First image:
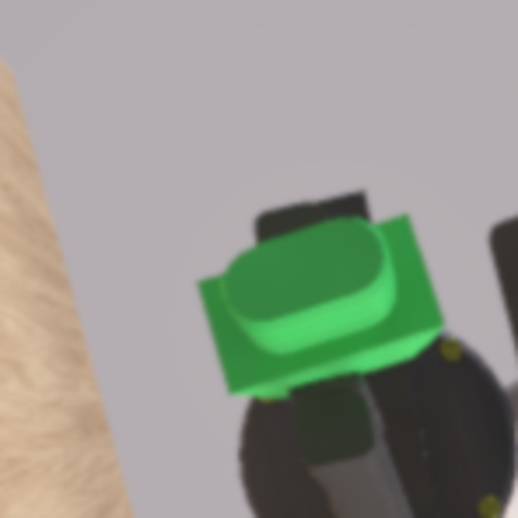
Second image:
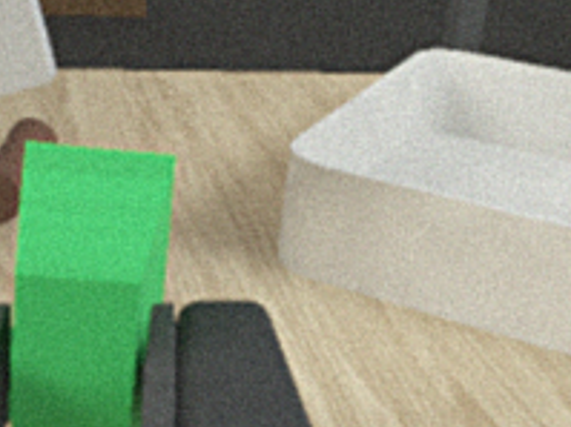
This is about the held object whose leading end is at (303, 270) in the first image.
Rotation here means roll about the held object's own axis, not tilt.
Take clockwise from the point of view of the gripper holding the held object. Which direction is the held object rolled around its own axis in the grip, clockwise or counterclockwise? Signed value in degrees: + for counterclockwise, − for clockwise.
-5
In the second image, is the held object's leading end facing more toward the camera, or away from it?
away
